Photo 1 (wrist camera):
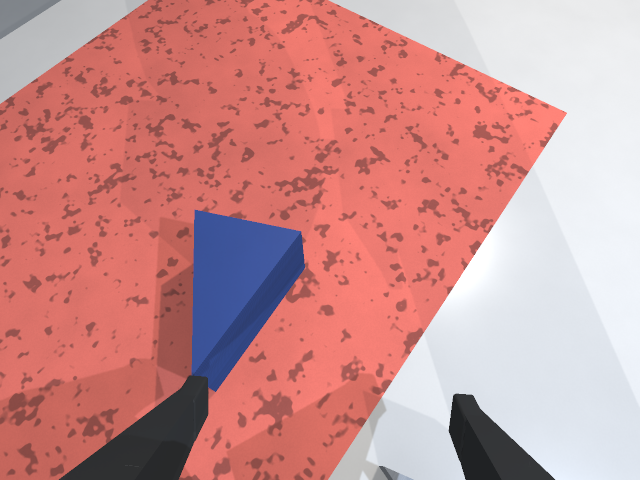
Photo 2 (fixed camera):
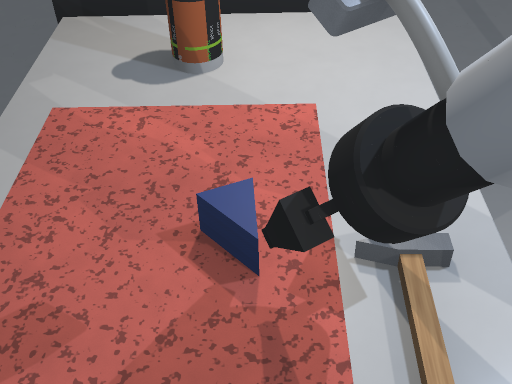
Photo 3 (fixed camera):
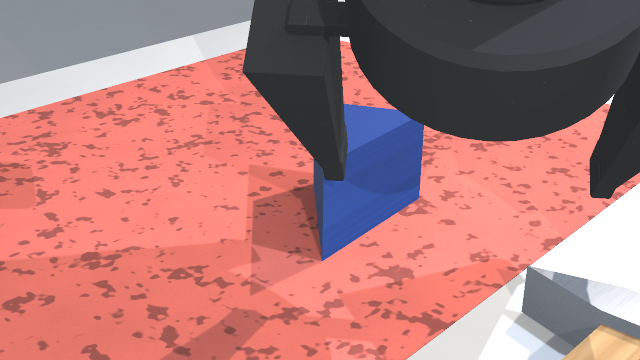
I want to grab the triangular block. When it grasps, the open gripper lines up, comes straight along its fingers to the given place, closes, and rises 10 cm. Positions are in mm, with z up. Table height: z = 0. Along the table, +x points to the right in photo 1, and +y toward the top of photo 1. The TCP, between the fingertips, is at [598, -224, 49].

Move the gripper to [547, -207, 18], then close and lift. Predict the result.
It's held firmly, and lifts cleanly.

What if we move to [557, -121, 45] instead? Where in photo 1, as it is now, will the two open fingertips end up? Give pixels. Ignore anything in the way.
[153, 180] and [338, 189]

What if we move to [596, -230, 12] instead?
[223, 420] and [427, 434]
